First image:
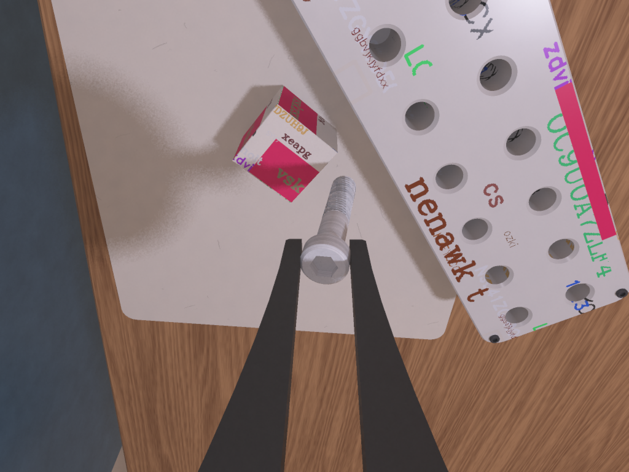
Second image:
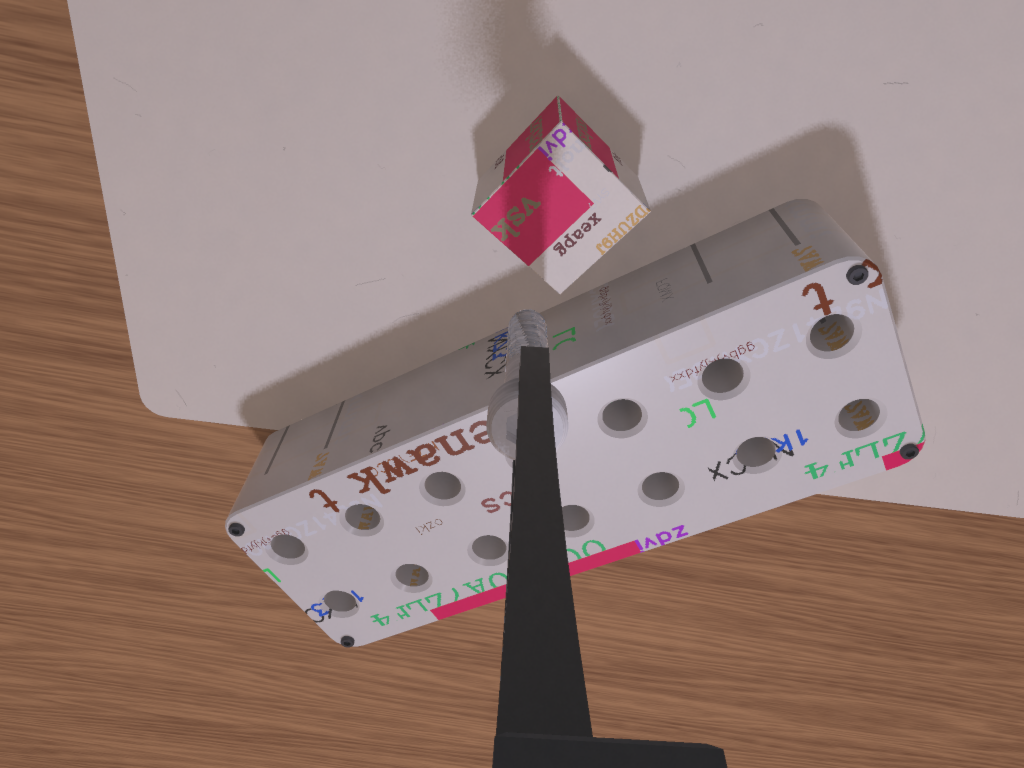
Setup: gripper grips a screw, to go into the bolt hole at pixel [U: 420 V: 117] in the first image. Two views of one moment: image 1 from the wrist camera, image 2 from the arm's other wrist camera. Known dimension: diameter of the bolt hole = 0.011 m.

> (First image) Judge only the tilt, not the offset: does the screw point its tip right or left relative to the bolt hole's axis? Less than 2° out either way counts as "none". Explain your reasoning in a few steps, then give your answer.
Tip at (344, 186)
50 mm back along its center line: (325, 258)
If it were straight, that would be at (348, 259)
The difference has a component of 21.9 px left
At about 3.16 px/mm, that's 21.9 / 3.16 = 6.9 mm
Its tail end leans asin(6.9 / 50) = 8° that way, so its tip points right
Answer: Right
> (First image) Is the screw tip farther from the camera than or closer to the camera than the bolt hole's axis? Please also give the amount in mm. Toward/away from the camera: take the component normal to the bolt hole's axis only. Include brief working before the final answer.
The first image: tip at (344, 186), bolt hole at (420, 117)
The second image: tip at (527, 326), bolt hole at (622, 418)
Let g be the gap along the axis, d the offset away from the first image's camera, and s the offset to the right in the first image
s ≈ -34.3 mm
In the first image it looks 9.0 mm out along the axis: 0.37 g + 0.9 d + 0.24 s = 9.0
In the second image it looks -26.7 mm out along the axis: 0.6 g + 0.02 d + 0.8 s = -26.7
Solving: g = 0.6 mm, d = 18.9 mm
Answer: 18.9 mm farther
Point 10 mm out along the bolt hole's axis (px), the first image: (425, 127)
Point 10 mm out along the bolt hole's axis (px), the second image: (626, 440)
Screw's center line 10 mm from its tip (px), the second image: (527, 341)
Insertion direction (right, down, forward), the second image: [0.03, -0.55, 0.83]
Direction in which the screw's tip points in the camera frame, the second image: [0.02, -0.42, 0.91]
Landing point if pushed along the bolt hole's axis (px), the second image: (527, 325)
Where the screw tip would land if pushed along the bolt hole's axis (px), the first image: (344, 185)
